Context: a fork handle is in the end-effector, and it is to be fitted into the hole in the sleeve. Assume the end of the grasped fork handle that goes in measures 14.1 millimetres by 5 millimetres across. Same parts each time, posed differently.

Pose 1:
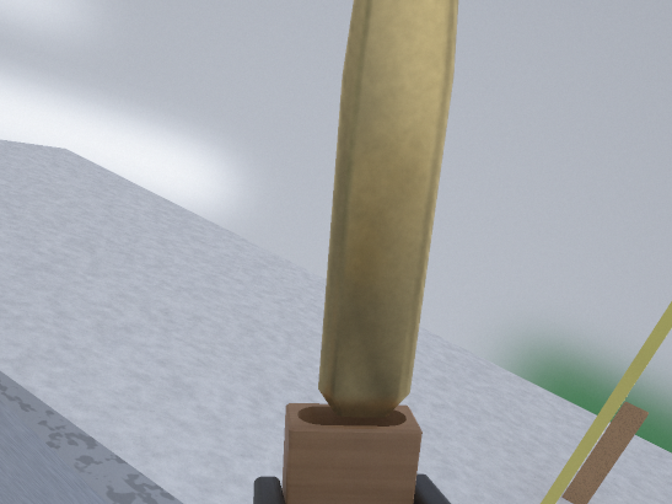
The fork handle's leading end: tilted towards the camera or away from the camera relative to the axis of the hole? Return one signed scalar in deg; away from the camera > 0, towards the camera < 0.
2.1
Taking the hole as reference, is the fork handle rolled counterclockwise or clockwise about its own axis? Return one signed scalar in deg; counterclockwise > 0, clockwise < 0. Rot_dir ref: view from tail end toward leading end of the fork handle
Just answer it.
0.0
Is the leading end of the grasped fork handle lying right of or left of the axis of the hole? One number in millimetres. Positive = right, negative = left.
1.5
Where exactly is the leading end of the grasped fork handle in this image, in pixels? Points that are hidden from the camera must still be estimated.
(361, 413)
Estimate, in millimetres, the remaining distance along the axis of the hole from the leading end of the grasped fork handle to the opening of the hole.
0.2 mm

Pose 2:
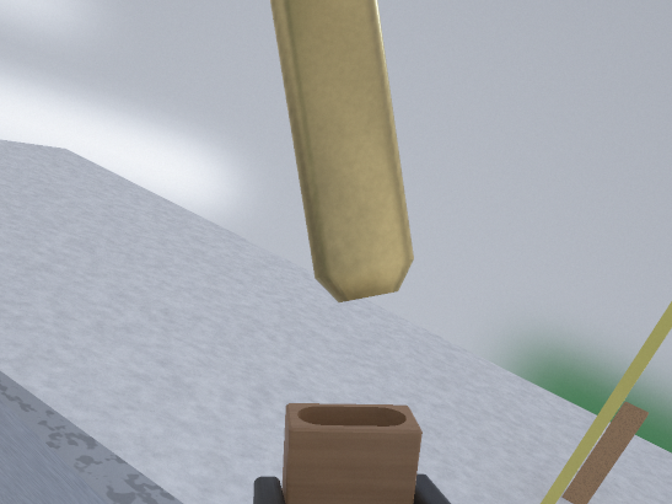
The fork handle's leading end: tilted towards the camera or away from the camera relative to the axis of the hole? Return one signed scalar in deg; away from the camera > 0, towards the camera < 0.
-13.5
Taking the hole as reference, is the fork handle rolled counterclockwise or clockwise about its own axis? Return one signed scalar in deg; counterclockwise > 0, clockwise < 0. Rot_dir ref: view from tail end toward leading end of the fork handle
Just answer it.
-1.0
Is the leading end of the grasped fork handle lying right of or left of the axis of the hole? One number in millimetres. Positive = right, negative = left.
0.9
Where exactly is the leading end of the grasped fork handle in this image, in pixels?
(368, 297)
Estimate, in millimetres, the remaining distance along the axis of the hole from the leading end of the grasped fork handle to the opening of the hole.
19.1 mm

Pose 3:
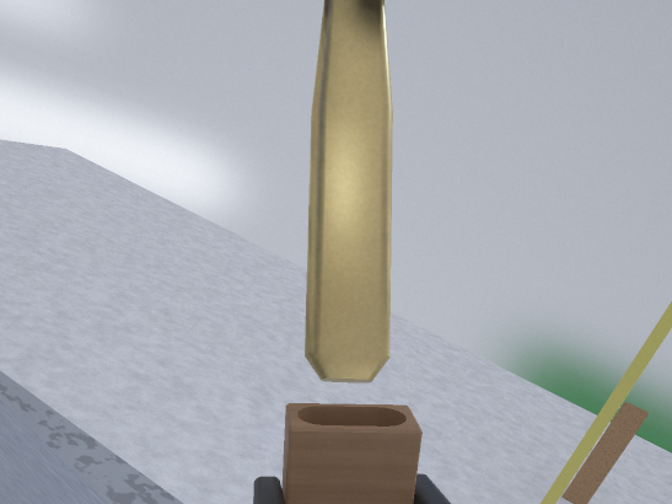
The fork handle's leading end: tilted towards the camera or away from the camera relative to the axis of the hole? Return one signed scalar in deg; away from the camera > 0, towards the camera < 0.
-31.7
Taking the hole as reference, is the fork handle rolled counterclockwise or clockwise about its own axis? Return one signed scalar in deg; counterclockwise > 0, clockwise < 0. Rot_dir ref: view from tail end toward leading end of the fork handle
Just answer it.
1.0
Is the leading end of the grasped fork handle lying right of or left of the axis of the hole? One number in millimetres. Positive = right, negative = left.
-1.3
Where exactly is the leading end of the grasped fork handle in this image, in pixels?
(346, 380)
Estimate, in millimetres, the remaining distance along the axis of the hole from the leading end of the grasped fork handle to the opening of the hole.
2.6 mm

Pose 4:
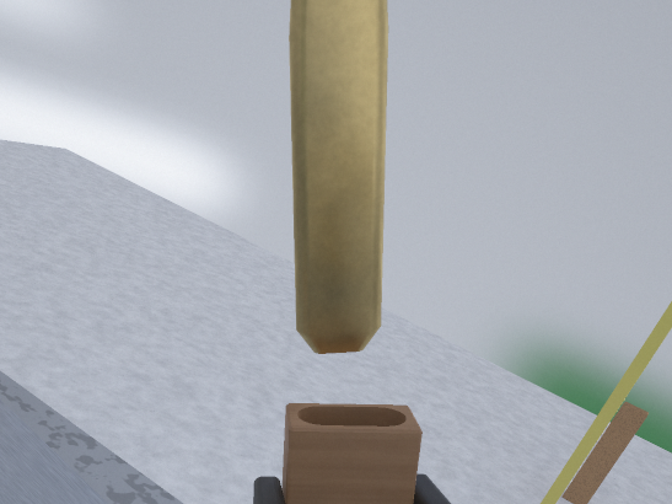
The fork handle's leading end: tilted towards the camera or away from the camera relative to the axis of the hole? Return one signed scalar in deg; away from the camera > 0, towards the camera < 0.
1.2
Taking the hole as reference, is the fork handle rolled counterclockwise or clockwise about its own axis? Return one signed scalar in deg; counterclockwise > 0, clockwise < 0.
0.5
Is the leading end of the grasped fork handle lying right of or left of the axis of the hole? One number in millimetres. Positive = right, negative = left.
-2.9
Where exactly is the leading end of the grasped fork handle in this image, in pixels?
(338, 350)
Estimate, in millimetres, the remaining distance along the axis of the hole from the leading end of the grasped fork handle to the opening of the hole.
6.3 mm

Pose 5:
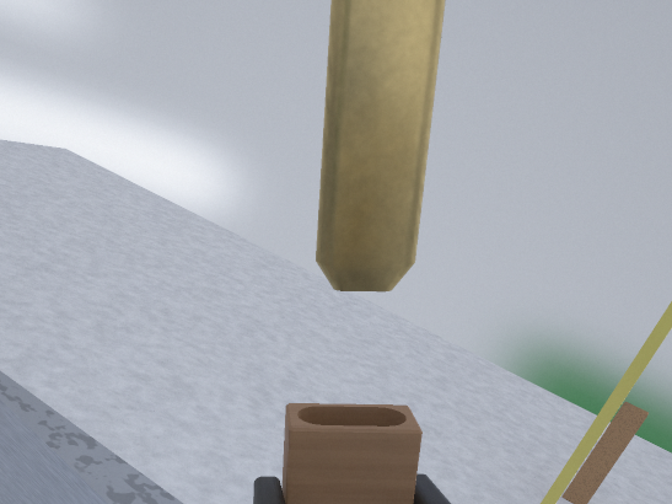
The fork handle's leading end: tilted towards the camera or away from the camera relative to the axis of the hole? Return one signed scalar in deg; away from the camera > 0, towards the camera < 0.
0.0
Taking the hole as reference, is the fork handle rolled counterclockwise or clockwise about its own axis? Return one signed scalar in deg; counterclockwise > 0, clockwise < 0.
0.0
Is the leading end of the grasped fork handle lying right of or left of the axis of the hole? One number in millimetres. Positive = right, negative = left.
0.0
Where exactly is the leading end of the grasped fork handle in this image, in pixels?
(362, 289)
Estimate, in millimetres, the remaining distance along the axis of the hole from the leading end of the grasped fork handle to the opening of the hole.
19.9 mm

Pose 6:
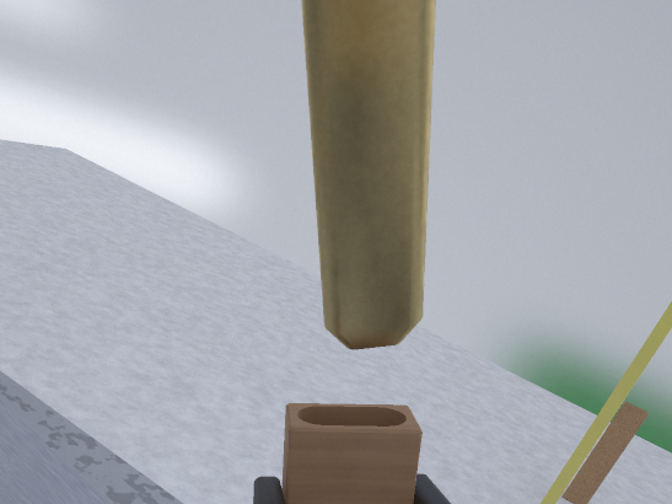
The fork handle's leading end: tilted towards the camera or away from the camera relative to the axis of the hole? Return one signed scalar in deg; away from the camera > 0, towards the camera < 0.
21.1
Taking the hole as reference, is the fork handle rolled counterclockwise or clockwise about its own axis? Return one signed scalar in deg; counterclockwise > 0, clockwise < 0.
-0.8
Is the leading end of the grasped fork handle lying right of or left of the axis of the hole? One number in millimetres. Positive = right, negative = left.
2.2
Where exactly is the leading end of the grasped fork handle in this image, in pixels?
(373, 341)
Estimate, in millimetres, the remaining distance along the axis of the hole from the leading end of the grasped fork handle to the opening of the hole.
12.1 mm

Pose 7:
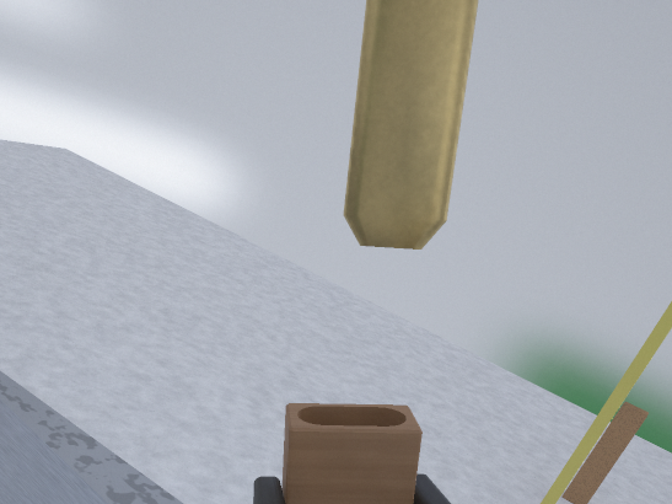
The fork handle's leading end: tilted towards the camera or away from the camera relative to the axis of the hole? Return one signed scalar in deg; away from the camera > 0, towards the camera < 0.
-9.2
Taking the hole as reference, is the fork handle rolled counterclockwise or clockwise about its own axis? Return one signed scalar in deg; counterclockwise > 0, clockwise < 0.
-12.0
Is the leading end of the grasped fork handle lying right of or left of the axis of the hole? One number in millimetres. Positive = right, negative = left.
3.3
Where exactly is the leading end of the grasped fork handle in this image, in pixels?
(390, 247)
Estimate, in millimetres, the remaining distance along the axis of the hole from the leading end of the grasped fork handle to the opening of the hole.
25.9 mm

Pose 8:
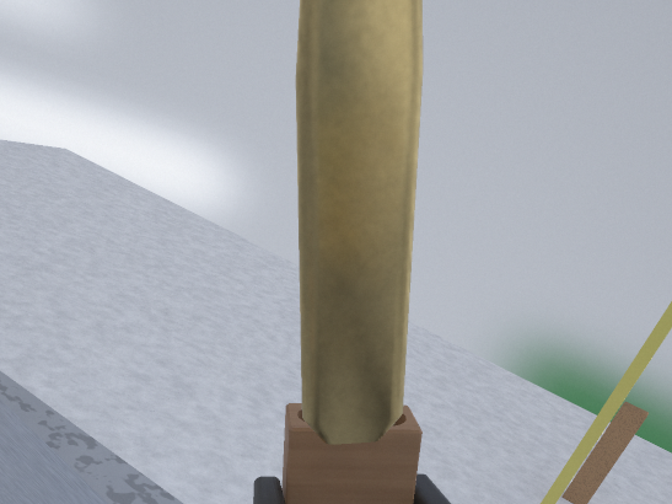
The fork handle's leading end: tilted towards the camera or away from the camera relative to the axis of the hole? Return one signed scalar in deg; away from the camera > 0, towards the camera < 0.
6.8
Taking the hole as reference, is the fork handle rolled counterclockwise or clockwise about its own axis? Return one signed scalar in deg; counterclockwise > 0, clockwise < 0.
1.6
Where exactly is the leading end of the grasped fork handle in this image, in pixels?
(351, 437)
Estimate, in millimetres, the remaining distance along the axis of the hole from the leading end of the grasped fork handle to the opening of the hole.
0.6 mm
